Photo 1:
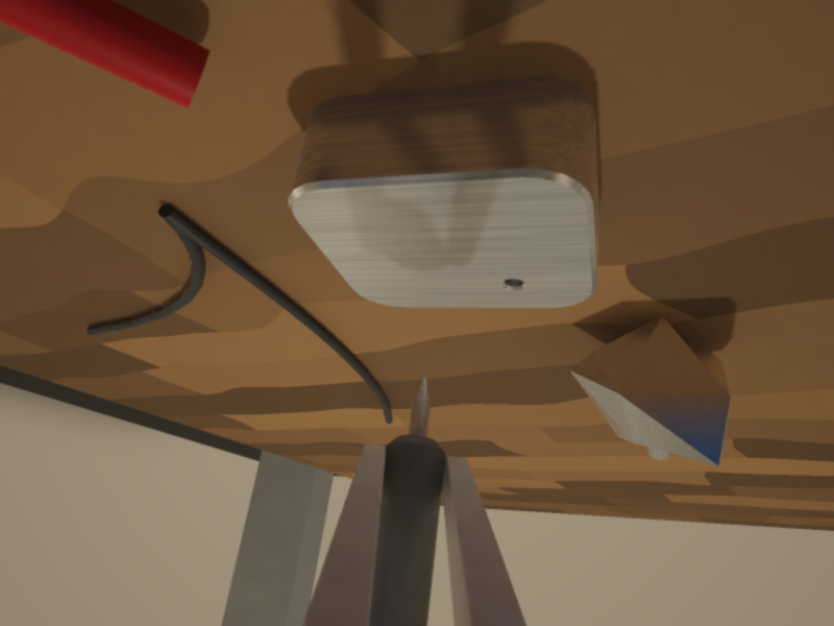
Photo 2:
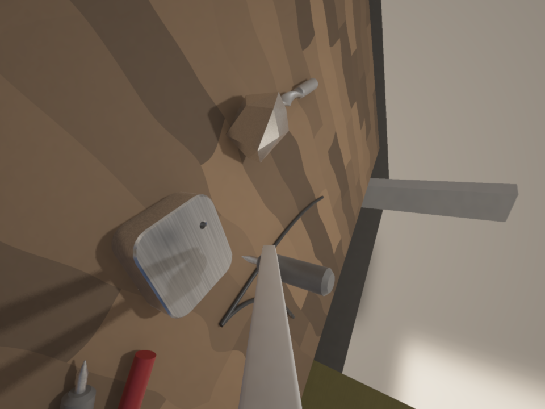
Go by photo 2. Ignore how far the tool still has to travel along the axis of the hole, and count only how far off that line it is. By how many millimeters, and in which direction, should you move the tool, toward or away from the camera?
13 mm toward the camera
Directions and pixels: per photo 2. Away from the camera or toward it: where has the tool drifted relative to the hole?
Away from it
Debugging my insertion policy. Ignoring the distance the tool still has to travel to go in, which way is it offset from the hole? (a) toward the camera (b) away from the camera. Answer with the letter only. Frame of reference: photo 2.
b
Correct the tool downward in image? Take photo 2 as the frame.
No
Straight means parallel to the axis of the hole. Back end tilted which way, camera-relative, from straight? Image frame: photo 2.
Toward the camera.
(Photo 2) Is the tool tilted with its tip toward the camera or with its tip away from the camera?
It's tilted 2° with its tip away from the camera.
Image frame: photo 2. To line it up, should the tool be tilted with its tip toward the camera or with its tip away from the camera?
Tilt it 2° with its tip toward the camera.
